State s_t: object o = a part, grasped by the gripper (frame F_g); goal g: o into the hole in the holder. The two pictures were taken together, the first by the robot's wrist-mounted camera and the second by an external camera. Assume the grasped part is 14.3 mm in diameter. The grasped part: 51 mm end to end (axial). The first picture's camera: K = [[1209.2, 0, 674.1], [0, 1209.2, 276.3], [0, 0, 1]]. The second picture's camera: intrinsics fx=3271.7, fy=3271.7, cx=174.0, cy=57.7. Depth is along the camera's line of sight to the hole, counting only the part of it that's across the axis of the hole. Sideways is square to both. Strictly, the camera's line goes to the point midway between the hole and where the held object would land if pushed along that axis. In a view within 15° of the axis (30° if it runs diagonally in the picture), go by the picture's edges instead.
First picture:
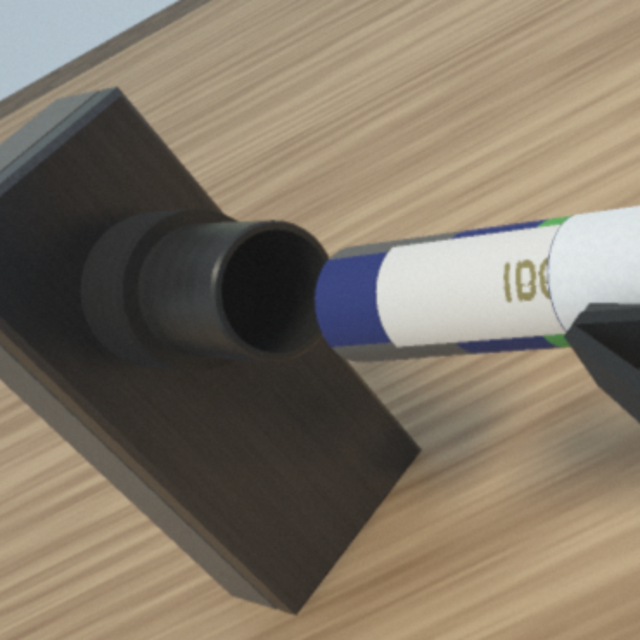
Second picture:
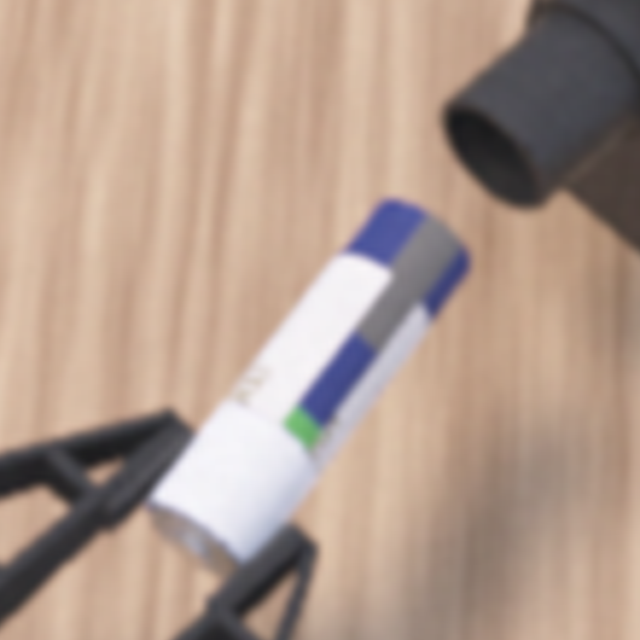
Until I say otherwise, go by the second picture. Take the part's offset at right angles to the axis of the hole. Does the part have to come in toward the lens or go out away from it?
in

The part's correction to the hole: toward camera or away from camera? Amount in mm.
Toward camera, 2.7 mm.

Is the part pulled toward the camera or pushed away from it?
pushed

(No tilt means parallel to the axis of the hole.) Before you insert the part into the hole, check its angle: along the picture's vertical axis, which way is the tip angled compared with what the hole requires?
Up

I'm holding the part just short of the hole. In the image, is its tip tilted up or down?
Up

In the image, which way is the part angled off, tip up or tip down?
Tip up

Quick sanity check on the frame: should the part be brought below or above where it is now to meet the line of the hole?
Above

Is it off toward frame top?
No
